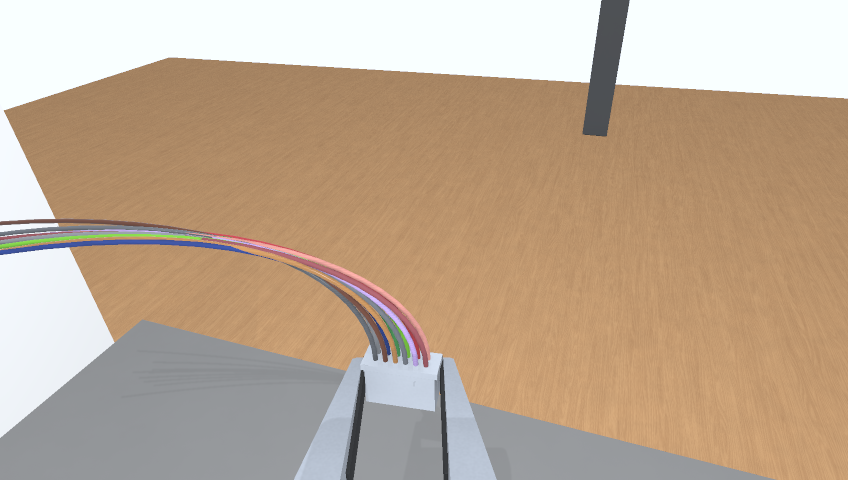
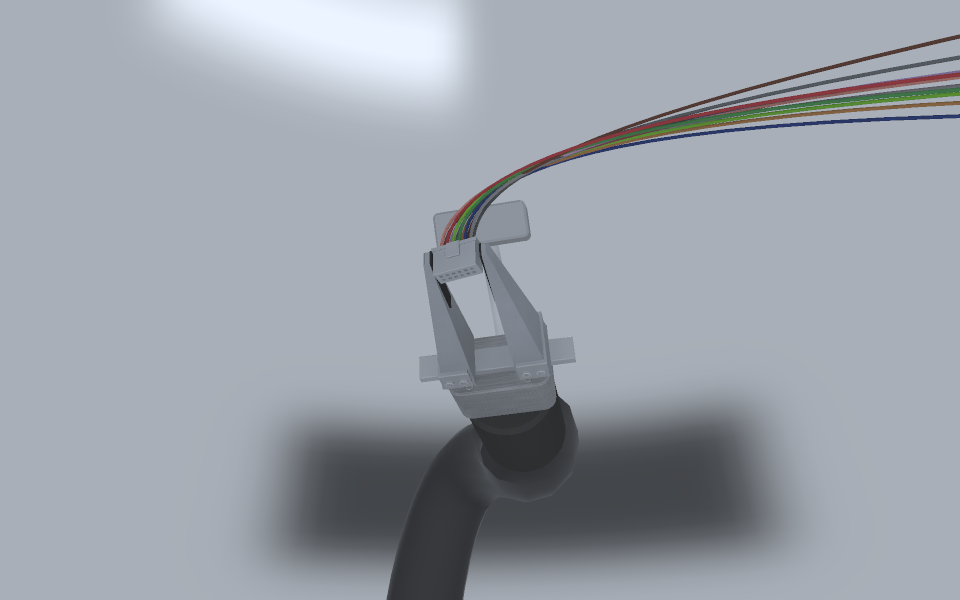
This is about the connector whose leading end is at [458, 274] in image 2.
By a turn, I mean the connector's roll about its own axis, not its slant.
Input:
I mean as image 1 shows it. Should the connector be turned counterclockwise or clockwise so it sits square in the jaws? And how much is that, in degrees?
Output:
counterclockwise, 11.7°
